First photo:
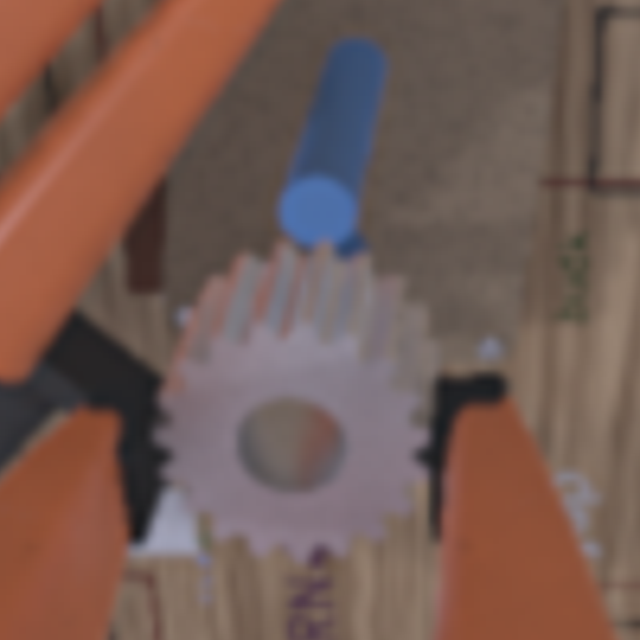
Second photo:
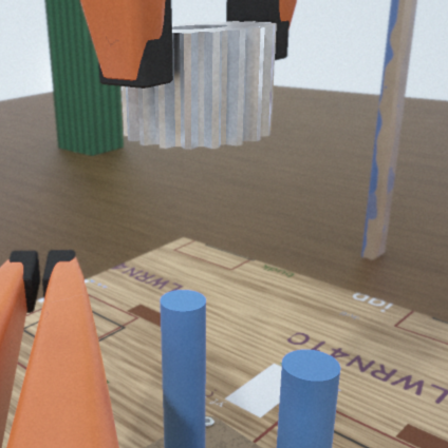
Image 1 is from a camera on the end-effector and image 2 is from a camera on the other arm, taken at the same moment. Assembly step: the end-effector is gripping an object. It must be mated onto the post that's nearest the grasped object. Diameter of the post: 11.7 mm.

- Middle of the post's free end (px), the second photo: x=183, y=300
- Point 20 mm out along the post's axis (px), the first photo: x=303, y=268

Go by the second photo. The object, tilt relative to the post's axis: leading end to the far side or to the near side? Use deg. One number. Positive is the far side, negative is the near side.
0
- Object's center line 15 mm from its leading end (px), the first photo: x=298, y=414
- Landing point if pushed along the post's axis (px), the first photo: x=340, y=223
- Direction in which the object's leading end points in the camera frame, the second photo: [0.05, 0.92, 0.40]
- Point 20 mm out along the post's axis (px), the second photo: x=182, y=227
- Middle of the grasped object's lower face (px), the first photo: x=310, y=356
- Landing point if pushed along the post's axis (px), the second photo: x=196, y=297
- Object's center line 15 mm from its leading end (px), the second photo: x=196, y=63
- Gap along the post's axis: 42.9 mm
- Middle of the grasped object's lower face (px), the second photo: x=196, y=131
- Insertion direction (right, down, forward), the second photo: [0.05, 0.92, 0.40]

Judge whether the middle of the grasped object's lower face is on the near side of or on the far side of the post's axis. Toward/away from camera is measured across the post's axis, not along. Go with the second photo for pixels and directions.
Far side

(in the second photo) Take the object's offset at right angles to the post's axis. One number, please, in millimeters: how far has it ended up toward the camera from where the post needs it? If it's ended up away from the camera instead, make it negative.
-1.4 mm
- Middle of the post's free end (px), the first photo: x=317, y=212

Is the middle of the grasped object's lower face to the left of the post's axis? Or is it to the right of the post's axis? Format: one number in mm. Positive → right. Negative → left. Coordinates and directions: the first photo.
3.6

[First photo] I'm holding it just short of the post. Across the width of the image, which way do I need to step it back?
To the left.
